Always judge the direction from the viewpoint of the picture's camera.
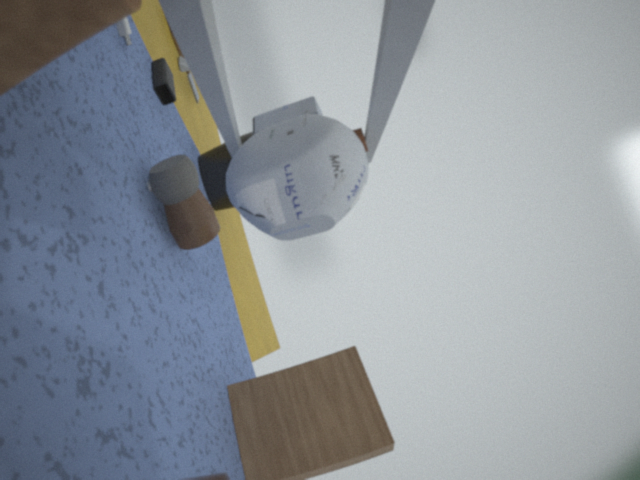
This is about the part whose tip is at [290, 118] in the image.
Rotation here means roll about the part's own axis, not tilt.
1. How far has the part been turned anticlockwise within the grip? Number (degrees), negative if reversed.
19.0

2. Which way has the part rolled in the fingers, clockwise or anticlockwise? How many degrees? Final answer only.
Anticlockwise, 19.0 degrees
